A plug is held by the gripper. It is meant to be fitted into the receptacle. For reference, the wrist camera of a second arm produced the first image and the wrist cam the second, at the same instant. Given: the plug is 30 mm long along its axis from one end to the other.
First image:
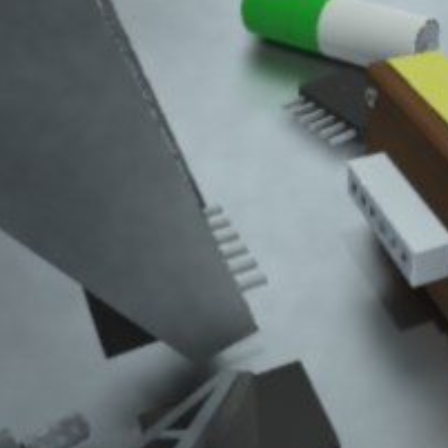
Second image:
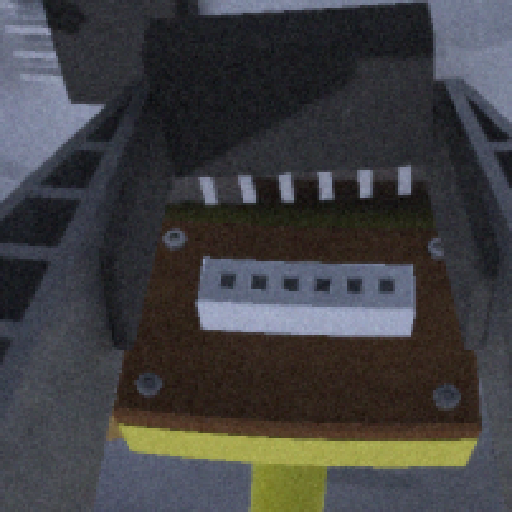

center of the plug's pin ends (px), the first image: (242, 241)
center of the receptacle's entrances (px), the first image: (377, 220)
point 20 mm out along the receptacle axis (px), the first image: (287, 245)
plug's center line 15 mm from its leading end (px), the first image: (165, 265)
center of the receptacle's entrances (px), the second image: (306, 284)
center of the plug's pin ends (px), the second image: (307, 196)
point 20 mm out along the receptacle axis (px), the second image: (305, 212)
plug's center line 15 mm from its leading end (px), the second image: (298, 119)
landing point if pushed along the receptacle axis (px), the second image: (309, 303)
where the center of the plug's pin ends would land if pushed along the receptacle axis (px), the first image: (376, 205)

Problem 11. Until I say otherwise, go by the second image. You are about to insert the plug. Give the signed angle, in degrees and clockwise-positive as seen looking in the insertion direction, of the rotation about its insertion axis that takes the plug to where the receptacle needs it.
+3°

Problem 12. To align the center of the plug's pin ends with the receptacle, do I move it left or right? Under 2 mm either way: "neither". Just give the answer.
neither

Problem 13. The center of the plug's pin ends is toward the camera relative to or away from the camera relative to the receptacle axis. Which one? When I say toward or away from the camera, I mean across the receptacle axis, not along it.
toward

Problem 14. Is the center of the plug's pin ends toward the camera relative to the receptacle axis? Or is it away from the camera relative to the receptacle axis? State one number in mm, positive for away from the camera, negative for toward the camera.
-4

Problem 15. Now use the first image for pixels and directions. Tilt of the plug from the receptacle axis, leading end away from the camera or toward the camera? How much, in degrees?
away, 3°
